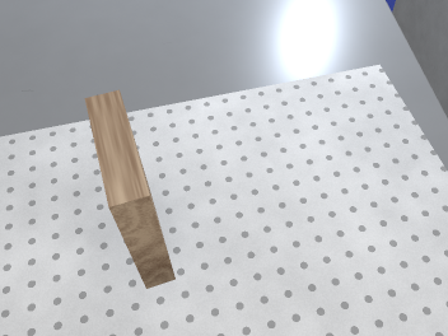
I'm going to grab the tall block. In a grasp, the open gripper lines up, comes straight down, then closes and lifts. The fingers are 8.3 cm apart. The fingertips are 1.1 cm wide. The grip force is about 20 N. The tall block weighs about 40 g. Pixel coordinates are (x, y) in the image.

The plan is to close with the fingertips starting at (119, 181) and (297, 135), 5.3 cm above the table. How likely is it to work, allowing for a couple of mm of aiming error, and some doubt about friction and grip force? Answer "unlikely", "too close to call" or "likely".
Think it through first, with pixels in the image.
Way in: a finger hits the tall block at (106, 156).
Answer: unlikely
